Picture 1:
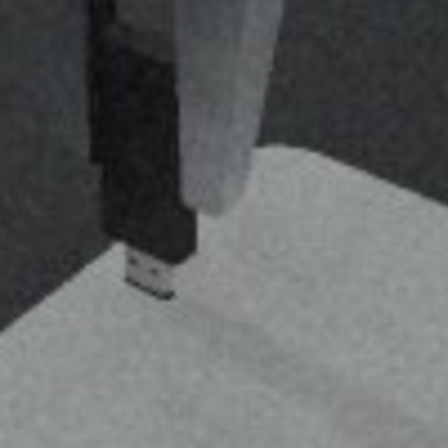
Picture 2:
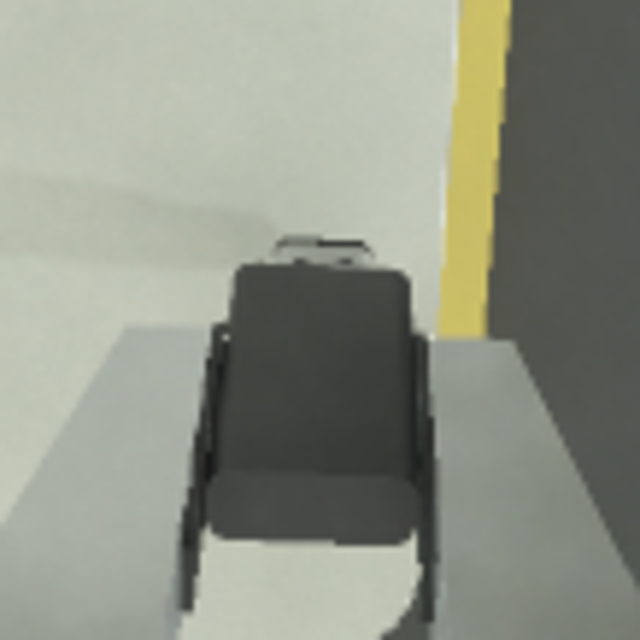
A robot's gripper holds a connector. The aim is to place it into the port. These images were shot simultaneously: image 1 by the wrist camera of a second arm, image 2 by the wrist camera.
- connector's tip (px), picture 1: [149, 282]
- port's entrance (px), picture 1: [149, 285]
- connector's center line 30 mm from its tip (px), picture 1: [148, 101]
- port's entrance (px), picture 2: [323, 253]
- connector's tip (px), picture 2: [323, 257]
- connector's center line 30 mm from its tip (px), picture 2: [315, 438]
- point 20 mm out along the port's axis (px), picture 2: [318, 367]
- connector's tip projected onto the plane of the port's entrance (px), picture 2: [323, 253]
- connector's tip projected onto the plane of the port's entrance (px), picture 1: [149, 285]

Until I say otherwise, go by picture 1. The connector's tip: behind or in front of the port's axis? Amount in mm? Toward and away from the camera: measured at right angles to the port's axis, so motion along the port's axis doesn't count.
0.0 mm

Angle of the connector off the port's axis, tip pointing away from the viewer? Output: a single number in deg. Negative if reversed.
0

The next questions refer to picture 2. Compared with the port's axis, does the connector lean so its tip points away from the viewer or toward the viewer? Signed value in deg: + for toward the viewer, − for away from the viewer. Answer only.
0
